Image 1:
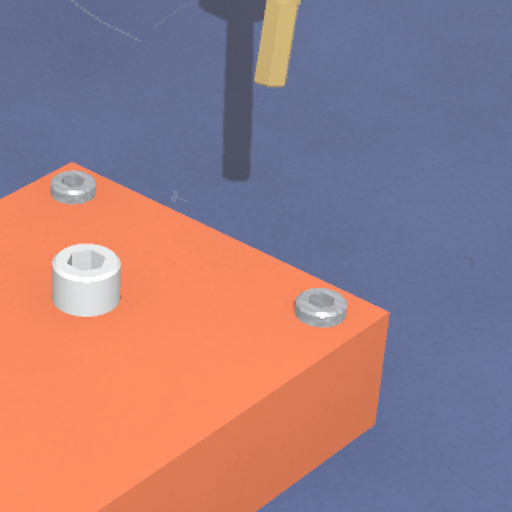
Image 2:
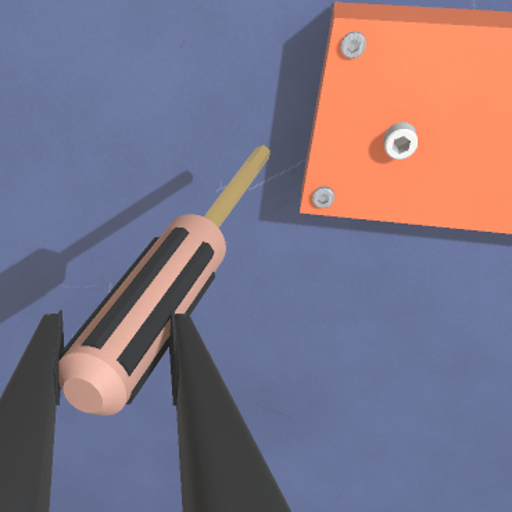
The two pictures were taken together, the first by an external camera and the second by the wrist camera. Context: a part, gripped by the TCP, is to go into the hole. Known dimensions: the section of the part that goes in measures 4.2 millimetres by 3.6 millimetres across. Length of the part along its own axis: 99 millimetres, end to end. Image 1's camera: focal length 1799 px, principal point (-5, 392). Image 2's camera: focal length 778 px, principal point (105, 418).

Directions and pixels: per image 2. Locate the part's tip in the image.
(262, 152)
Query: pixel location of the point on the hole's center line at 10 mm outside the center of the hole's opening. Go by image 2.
(404, 160)
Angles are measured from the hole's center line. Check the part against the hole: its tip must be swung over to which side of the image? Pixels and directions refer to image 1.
Right
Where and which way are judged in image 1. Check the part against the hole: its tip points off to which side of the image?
Left
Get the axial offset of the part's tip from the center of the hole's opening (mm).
9 mm
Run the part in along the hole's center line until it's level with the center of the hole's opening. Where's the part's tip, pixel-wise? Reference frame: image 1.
(264, 150)
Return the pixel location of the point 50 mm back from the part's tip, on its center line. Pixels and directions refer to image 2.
(188, 252)
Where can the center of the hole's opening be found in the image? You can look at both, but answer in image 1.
(86, 260)
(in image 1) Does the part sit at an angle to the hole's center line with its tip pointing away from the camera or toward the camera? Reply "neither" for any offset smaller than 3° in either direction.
Toward
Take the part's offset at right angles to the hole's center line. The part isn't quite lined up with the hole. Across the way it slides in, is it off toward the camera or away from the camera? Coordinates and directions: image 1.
away
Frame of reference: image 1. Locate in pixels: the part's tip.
(269, 83)
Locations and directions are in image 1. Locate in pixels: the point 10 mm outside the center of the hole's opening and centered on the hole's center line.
(87, 183)
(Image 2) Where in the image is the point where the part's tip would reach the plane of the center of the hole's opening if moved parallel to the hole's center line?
(265, 139)
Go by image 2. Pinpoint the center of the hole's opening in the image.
(401, 145)
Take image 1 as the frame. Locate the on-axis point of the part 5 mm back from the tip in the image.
(276, 42)
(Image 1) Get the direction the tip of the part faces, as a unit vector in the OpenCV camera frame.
[-0.09, 0.91, 0.41]
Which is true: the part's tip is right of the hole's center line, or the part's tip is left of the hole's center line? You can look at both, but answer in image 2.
Left
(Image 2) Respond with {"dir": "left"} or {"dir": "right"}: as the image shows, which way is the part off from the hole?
{"dir": "left"}
